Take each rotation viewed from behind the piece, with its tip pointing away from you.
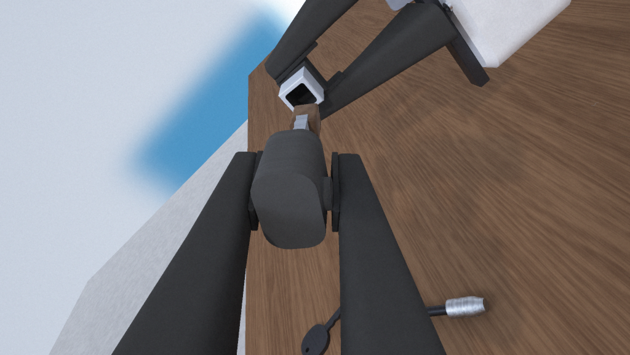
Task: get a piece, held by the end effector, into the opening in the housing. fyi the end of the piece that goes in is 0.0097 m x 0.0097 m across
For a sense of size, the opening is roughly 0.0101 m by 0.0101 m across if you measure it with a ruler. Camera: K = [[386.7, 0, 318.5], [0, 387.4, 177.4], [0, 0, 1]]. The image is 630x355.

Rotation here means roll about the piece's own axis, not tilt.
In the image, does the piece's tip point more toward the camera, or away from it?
away

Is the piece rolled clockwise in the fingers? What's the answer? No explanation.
no
